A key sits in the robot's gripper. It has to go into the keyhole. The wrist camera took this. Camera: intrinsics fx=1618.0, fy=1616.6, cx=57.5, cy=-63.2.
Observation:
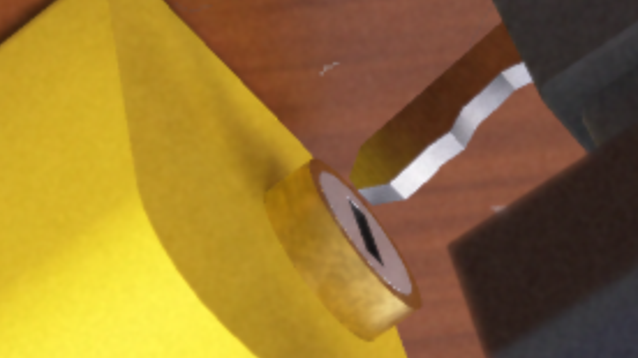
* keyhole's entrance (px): (365, 232)
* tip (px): (360, 191)
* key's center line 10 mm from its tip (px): (435, 125)
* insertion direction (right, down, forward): [-0.75, 0.61, 0.25]
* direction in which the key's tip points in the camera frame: [-0.73, 0.67, 0.10]
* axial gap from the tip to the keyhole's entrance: 3 mm
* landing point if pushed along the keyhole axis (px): (339, 206)
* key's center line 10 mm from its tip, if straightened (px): (441, 134)

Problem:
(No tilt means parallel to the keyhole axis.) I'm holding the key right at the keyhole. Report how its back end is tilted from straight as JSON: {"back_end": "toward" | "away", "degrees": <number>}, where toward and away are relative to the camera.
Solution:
{"back_end": "away", "degrees": 8}

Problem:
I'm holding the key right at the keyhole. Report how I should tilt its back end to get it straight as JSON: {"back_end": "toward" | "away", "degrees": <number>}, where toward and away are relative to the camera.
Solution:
{"back_end": "toward", "degrees": 8}

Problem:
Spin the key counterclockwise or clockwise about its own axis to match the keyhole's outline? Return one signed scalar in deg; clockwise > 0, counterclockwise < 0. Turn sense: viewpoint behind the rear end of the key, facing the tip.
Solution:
-1

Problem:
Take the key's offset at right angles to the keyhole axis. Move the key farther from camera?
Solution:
Yes

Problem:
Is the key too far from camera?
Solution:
No

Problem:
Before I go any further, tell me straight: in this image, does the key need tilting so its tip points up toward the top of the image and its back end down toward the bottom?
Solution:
Yes

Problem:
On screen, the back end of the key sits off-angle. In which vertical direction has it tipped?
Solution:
Up
